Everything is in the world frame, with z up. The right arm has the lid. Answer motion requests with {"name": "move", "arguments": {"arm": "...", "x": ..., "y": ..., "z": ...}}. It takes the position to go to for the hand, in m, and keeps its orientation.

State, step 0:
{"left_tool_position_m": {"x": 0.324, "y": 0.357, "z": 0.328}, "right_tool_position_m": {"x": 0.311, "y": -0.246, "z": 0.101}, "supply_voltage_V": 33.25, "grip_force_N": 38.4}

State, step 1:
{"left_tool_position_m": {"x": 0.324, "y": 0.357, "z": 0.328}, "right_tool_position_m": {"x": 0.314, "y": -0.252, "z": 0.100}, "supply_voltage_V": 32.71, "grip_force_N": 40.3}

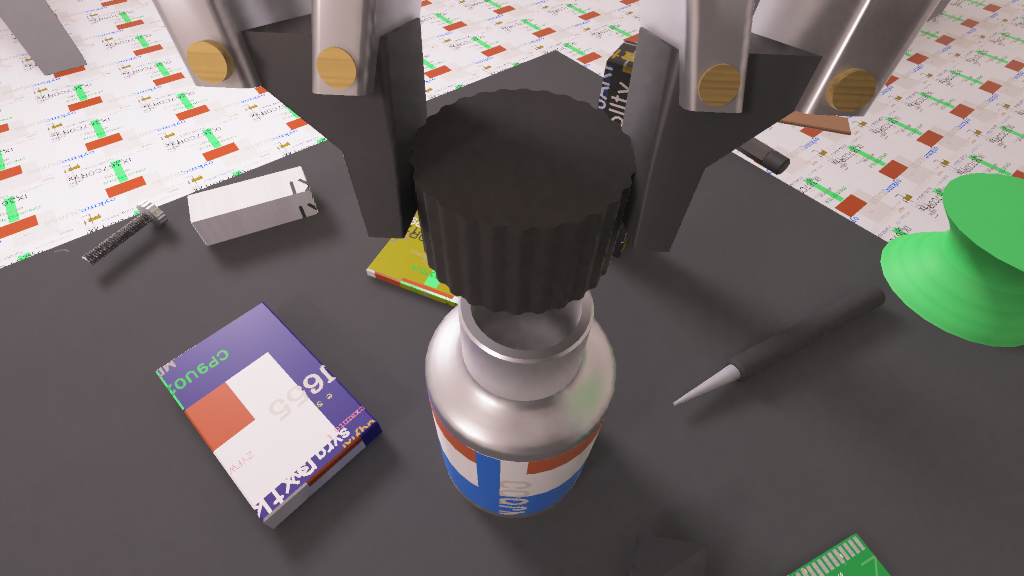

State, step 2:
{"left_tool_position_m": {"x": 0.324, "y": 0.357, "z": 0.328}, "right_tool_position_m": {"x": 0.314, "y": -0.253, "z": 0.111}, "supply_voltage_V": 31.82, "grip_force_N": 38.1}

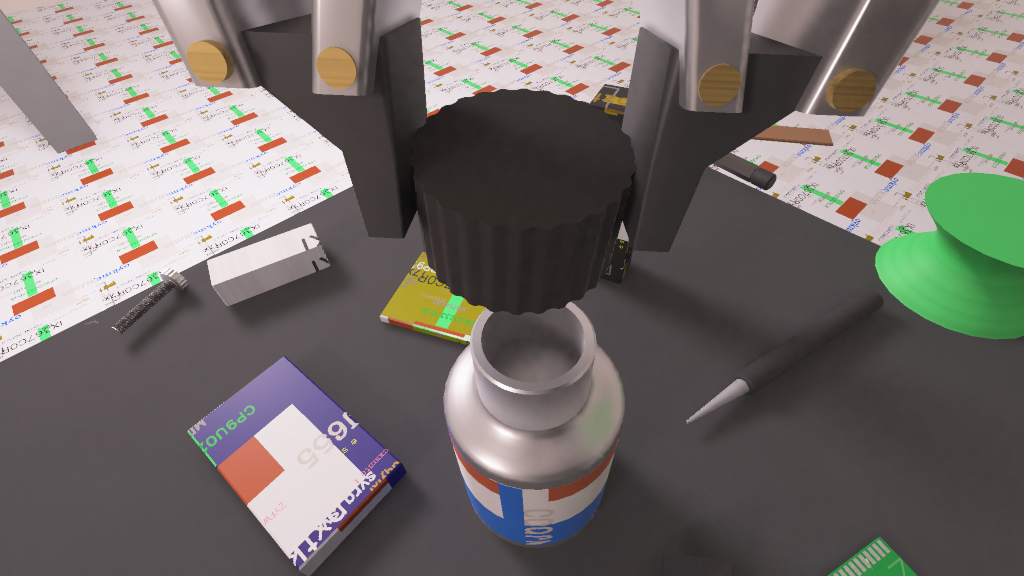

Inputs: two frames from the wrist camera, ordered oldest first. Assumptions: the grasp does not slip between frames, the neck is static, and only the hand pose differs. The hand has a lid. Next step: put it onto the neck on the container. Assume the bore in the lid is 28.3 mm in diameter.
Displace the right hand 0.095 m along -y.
{"name": "move", "arguments": {"arm": "right", "x": 0.314, "y": -0.348, "z": 0.111}}
